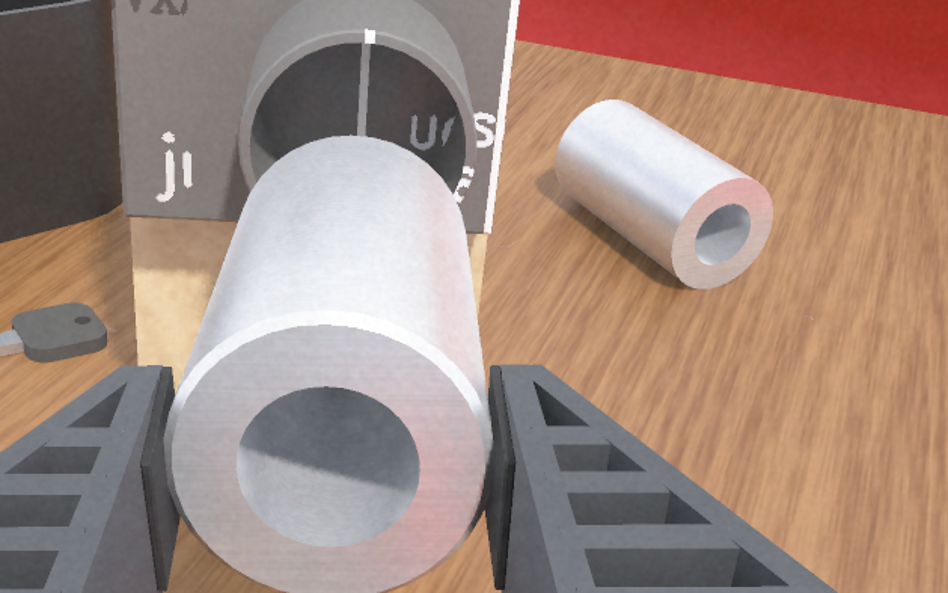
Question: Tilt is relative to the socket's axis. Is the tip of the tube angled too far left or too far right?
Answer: Too far right

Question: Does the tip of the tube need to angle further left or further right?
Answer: Further left

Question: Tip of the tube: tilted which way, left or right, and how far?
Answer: 2° to the right

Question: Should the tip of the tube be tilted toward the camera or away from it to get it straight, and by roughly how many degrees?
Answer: Toward the camera, 6°

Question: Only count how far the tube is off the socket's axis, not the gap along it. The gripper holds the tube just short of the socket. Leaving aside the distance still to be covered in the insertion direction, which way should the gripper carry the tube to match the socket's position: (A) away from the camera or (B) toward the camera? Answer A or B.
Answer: B

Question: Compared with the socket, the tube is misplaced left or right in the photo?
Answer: Left

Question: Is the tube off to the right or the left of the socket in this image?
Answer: The left
